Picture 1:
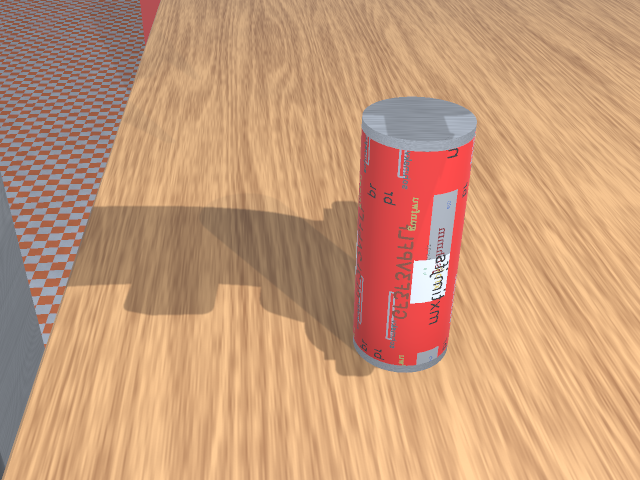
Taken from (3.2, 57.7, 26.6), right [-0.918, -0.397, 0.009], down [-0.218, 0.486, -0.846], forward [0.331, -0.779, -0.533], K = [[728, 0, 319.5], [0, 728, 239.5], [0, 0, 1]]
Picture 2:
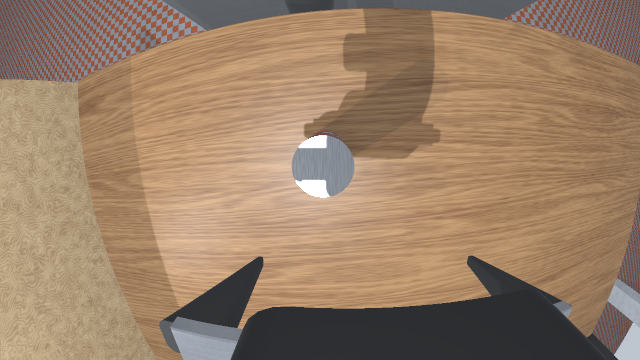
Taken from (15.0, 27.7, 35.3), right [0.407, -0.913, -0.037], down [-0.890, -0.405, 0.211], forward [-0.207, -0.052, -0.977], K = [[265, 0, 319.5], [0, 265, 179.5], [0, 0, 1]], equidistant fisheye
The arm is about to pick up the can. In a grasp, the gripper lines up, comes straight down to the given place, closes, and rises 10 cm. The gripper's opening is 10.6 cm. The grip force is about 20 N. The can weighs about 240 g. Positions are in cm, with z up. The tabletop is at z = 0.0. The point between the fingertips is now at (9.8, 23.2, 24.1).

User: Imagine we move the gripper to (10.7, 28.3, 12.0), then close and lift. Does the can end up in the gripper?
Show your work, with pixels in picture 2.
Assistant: Open fingertips: (247, 164) and (363, 166)
Their height above the table: 12.0 cm
Way in: clear.
The fingers overlap it by 1.4 cm from their tips.
Width at the pads: 5.4 cm
Once gripped, the pads press on it about 5° from head-on.
Weight: about 240 g
Center of mass: (324, 157), 0.2 cm horizontally from the middle of where it's gripped
The pads can hold that.
Answer: Yes

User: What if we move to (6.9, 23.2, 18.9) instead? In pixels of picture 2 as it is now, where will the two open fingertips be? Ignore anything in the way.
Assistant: (267, 256) and (414, 258)

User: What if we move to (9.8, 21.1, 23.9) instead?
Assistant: (301, 274) and (489, 267)
